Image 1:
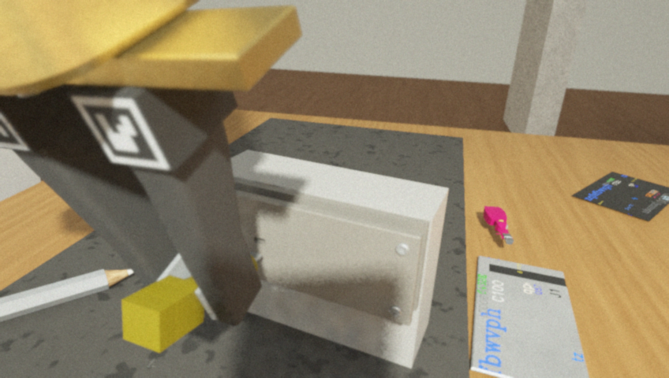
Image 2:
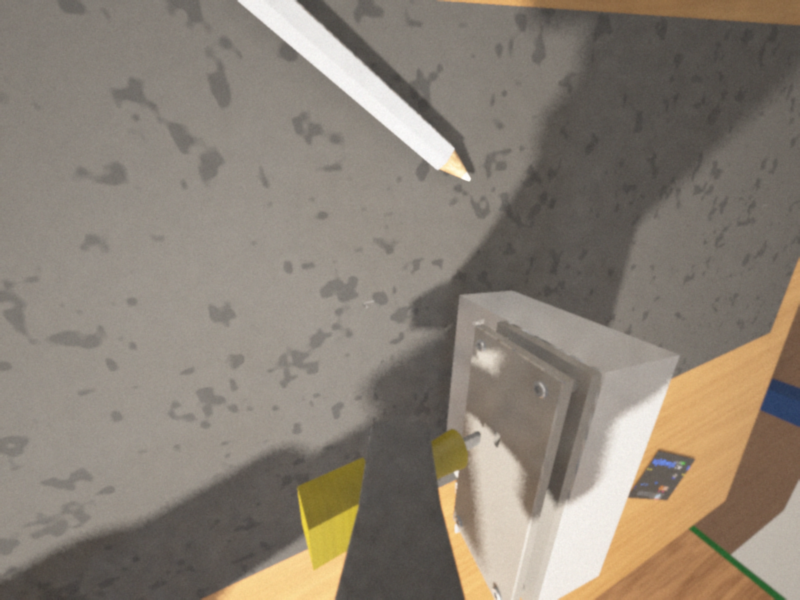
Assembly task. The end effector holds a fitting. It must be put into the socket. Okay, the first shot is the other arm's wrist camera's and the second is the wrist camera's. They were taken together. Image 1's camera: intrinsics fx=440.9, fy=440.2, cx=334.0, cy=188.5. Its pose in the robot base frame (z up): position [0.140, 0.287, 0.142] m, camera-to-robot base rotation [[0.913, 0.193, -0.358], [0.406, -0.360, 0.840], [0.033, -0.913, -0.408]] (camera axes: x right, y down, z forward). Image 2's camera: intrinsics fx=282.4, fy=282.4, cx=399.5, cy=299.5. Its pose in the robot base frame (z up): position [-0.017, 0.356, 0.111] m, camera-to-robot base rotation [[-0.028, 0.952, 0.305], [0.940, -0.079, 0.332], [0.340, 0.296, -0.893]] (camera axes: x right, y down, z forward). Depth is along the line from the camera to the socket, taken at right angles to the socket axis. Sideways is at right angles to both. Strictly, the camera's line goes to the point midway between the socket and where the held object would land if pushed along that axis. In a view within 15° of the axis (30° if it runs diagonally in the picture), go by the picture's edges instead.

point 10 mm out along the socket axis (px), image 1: [245, 253]
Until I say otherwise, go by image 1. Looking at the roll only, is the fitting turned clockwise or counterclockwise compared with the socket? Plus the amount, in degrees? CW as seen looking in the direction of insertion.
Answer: 1° counterclockwise
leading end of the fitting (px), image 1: [256, 254]
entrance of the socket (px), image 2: [496, 439]
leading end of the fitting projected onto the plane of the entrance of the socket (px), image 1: [262, 249]
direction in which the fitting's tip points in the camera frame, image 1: [0.38, -0.20, 0.90]
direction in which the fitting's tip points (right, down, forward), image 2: [0.87, -0.14, 0.48]
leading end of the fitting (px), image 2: [478, 437]
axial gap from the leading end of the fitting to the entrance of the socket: 4.4 mm
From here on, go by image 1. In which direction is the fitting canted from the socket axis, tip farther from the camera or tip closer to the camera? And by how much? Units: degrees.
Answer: 8° farther
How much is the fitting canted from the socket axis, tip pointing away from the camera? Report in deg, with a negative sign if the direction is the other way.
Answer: +8
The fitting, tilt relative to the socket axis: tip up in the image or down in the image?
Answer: down
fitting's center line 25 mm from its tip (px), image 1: [216, 279]
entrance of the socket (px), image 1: [259, 241]
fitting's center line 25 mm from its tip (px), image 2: [417, 468]
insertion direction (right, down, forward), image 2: [0.94, -0.08, 0.33]
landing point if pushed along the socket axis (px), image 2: [489, 434]
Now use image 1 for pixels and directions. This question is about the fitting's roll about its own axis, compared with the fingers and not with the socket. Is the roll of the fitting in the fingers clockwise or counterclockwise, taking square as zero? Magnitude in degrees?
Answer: 3° clockwise
